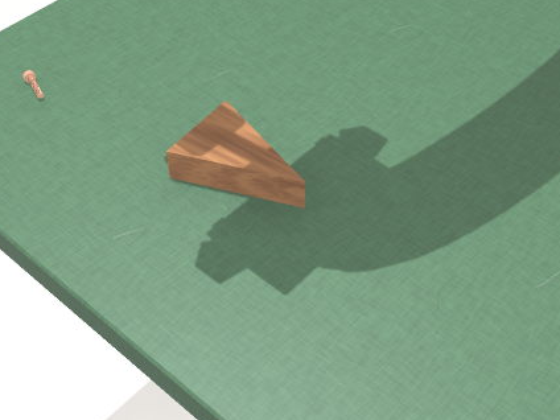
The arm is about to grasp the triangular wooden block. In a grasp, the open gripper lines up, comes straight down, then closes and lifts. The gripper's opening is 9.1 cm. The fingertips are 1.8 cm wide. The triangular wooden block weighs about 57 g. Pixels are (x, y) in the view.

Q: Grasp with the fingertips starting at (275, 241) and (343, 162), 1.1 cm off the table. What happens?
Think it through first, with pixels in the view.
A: Way in: clear.
The fingers overlap it by 1.7 cm from their tips.
Width at the pads: 0.2 cm
Once gripped, the pads press on it about 20° from head-on.
Weight: about 57 g
Center of mass: (232, 156), 6.4 cm horizontally from the middle of where it's gripped
The pads can hold that.
Answer: It's held firmly, and lifts cleanly.
